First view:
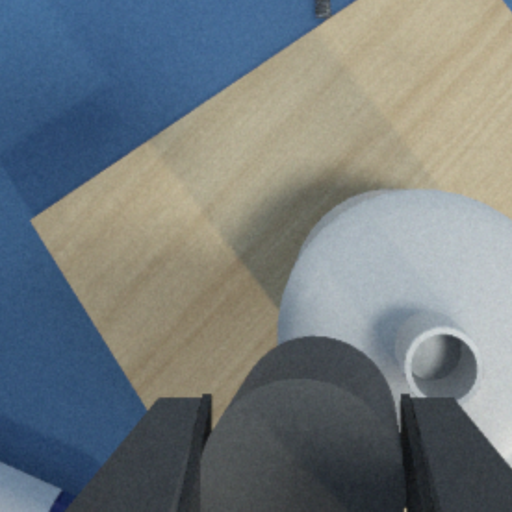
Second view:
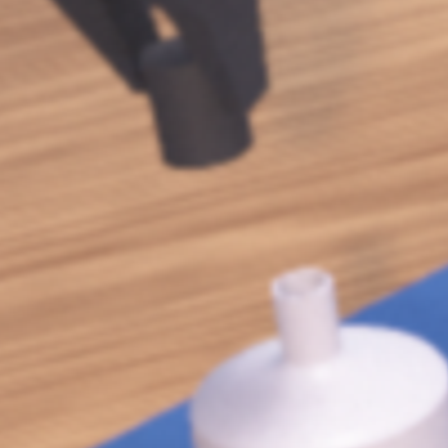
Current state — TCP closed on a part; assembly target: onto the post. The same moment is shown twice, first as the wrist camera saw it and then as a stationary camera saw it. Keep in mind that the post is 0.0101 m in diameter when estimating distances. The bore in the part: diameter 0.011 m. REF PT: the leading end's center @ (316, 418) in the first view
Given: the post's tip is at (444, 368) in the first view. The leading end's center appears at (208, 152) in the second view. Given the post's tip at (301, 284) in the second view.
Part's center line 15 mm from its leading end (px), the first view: (304, 470)
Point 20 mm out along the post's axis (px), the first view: (473, 411)
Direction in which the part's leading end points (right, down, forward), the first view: [0.07, 0.14, 0.99]
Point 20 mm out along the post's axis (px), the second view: (283, 175)
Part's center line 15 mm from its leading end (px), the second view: (190, 69)
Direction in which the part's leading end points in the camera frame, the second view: [0.18, 0.94, 0.30]
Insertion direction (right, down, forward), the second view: [0.14, 0.93, 0.33]
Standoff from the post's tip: 2.18 cm
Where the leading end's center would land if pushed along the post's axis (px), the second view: (228, 269)
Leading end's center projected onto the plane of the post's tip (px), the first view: (318, 369)
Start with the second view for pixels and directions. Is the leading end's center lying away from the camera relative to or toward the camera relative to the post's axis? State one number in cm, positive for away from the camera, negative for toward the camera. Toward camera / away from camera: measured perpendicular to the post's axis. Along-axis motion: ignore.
1.06
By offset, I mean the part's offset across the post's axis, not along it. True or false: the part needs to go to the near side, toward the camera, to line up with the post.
True
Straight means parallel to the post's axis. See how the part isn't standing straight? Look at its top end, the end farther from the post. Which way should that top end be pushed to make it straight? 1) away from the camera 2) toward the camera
2
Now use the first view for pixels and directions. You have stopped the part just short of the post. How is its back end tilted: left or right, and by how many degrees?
Left, 3°
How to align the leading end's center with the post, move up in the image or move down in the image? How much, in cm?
Up, 0.02 cm
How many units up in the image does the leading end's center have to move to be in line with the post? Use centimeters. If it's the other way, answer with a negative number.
0.02
